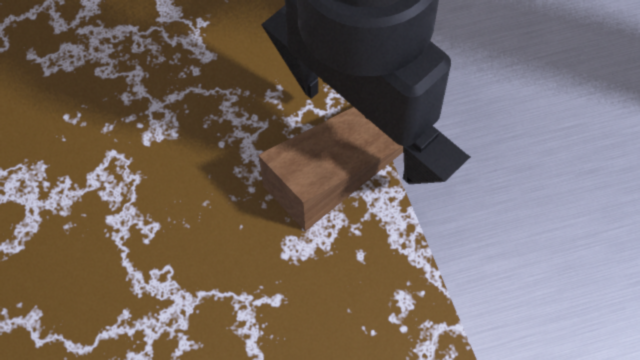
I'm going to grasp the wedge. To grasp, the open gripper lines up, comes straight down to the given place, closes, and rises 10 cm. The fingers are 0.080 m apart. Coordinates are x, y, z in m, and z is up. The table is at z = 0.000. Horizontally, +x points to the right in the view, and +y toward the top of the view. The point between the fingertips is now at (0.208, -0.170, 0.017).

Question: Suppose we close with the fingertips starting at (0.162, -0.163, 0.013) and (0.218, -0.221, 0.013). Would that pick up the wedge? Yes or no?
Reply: Yes
